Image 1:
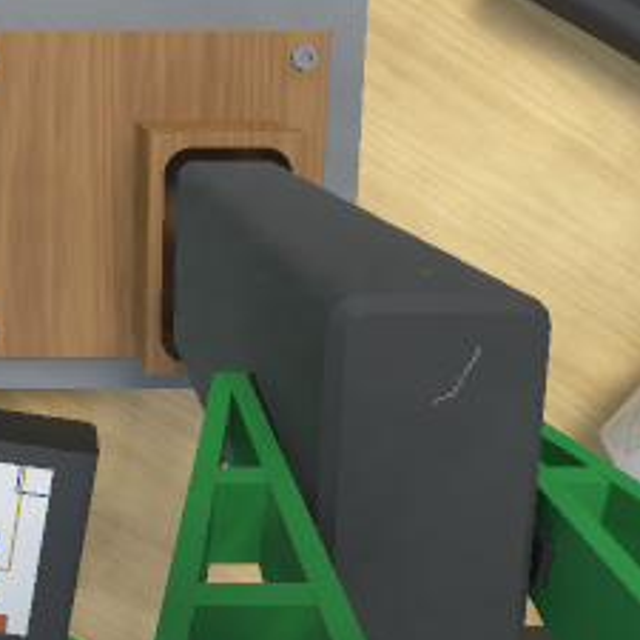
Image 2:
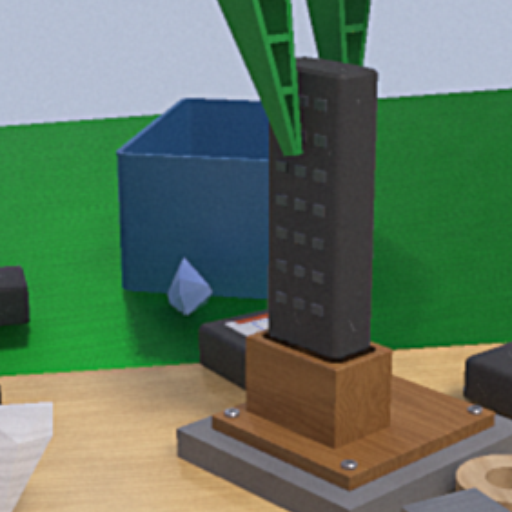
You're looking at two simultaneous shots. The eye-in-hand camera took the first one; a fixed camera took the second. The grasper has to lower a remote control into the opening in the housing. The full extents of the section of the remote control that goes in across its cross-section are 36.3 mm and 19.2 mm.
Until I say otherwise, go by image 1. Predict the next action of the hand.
It's lined up and straight, so guide it straight in.
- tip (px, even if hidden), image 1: (226, 257)
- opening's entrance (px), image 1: (225, 257)
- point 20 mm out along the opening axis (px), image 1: (247, 282)
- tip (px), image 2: (318, 342)
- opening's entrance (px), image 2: (318, 342)
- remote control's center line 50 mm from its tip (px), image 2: (320, 208)
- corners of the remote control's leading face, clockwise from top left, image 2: (269, 335), (302, 324), (368, 348), (335, 360)
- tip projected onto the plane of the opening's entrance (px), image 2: (318, 342)
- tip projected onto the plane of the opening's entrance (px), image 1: (225, 257)
